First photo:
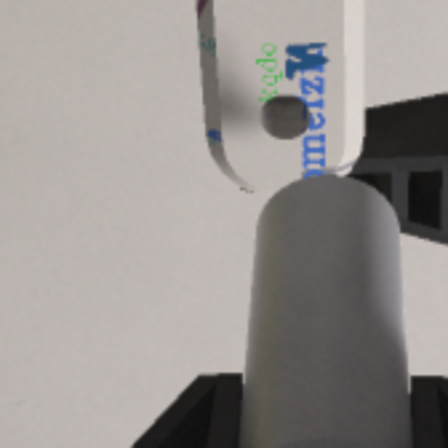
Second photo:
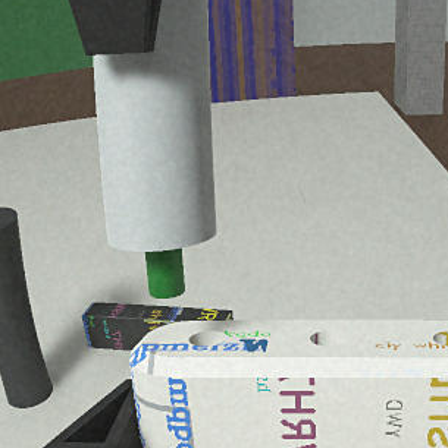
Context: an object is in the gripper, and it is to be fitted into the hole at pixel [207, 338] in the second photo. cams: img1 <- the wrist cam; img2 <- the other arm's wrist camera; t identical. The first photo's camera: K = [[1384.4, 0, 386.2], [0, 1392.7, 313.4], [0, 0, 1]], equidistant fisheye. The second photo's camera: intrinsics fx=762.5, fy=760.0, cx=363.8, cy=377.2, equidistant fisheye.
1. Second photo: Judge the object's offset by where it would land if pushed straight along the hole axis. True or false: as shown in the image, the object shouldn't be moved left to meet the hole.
True

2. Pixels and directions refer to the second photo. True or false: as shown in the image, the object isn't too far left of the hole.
False

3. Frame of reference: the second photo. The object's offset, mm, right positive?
-5.0 mm

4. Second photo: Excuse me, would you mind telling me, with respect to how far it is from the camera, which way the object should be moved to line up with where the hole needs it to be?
Farther from the camera
